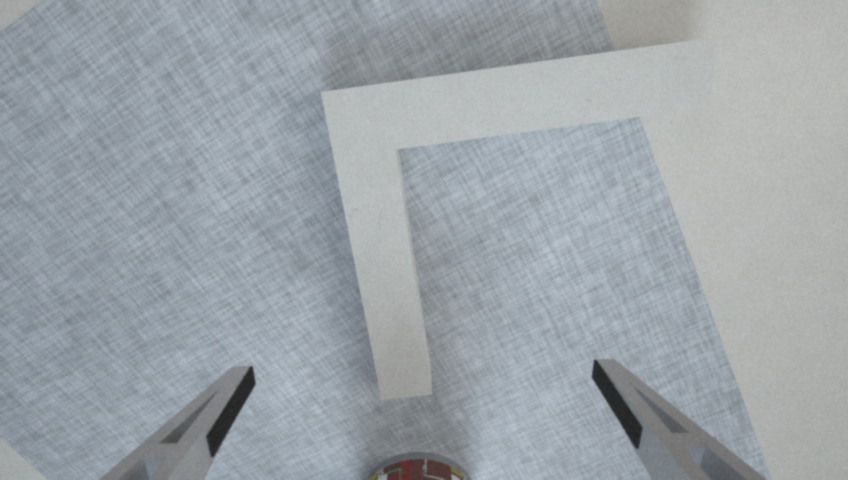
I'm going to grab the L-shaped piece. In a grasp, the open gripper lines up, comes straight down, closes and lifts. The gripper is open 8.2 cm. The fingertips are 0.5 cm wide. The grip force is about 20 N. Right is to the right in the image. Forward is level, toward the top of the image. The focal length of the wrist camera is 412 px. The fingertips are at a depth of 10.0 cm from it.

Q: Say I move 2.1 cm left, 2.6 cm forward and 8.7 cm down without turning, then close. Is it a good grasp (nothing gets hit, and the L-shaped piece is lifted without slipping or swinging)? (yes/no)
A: yes

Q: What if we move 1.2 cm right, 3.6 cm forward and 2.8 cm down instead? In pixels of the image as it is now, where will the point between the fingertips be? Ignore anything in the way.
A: (464, 200)

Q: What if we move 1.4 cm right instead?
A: (482, 371)

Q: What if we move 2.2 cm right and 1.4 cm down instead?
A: (503, 339)
